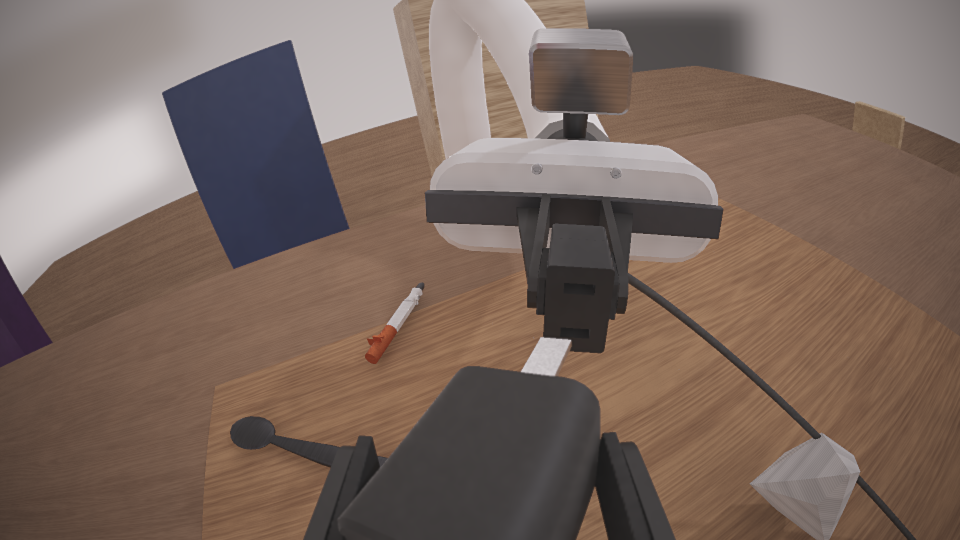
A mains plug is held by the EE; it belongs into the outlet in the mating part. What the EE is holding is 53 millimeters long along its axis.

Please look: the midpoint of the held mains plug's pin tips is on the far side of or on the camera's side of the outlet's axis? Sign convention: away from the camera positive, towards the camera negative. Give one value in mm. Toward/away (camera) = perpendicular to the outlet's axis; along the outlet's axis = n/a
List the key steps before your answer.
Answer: Tip at (559, 365), outlet at (577, 311)
Gap along the axis ≈ 21.9 mm
Pushed straight in, it lands at (562, 313)
Its miss has a component of 1.7 px away from the camera
Scale that way ≈ 3.46 px/mm
Offset = 1.7 / 3.46 = 0.5 mm
Answer: 0.5
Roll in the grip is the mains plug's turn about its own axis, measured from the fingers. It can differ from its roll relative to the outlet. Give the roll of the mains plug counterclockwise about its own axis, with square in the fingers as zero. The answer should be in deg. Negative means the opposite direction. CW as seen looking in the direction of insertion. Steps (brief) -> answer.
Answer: Across its tip, its midline runs from (544, 364) to (573, 367)
Square in the fingers, that would run from (544, 362) to (573, 369)
So it's rolled about 10° counterclockwise
Answer: 10
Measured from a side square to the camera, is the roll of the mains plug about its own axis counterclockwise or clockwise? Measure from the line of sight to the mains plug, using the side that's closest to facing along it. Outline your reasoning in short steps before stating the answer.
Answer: Across its tip, its midline runs from (544, 364) to (573, 367)
Square to the camera, that would run from (545, 359) to (572, 372)
So it's rolled about 24° counterclockwise
Answer: counterclockwise
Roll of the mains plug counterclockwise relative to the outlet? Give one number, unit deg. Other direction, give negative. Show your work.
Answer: Across its tip, its midline runs from (544, 364) to (573, 367)
Matched to the outlet, that would run from (544, 362) to (573, 369)
So it's rolled about 9° counterclockwise
Answer: 9
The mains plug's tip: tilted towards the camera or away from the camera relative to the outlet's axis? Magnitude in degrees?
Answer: towards, 2°
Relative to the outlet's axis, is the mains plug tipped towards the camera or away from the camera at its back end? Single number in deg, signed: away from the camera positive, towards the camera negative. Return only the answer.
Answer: 2
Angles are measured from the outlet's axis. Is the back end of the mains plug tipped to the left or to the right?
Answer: left
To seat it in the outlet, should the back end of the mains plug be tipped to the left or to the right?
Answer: right
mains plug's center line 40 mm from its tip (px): (475, 525)
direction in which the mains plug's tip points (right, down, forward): [0.42, -0.42, 0.80]
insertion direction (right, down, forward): [0.19, -0.41, 0.89]
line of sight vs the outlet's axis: 30°
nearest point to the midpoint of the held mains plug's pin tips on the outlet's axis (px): (577, 364)
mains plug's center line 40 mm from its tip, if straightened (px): (542, 535)
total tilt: 14°
